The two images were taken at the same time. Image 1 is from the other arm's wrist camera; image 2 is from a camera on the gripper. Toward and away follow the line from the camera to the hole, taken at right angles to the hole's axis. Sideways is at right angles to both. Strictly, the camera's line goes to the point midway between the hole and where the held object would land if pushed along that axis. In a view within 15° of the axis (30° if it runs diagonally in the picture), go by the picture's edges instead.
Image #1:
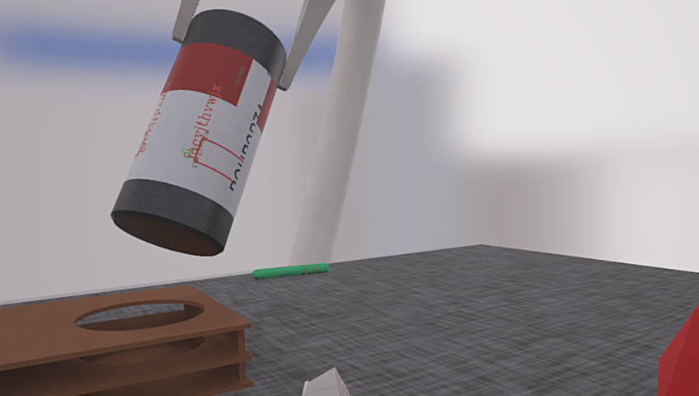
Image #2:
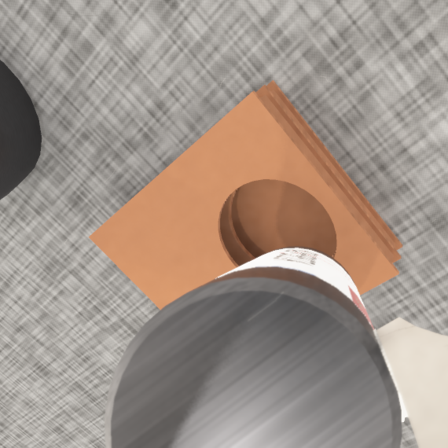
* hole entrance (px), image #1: [142, 313]
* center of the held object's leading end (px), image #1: [166, 237]
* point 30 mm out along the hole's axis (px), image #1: [139, 251]
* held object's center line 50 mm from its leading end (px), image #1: [202, 142]
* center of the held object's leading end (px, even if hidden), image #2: [296, 309]
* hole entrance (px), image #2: [276, 237]
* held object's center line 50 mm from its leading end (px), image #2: [285, 340]
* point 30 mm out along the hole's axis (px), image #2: [254, 270]
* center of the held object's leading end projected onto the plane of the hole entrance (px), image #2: [317, 262]
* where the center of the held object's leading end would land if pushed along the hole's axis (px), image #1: [170, 320]

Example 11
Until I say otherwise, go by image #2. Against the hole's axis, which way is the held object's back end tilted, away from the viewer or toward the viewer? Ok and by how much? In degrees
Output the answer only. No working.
toward, 29°

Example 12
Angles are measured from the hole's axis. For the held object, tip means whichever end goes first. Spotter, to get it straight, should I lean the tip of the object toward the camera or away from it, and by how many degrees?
Toward the camera, 29°

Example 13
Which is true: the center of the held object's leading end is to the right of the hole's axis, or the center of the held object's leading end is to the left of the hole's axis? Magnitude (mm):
right, 22.9 mm

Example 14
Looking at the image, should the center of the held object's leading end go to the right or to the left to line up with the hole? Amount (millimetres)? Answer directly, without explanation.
left, 22.9 mm

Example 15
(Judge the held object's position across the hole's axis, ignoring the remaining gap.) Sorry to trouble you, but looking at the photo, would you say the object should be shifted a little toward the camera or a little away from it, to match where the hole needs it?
toward

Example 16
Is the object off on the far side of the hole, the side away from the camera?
Yes
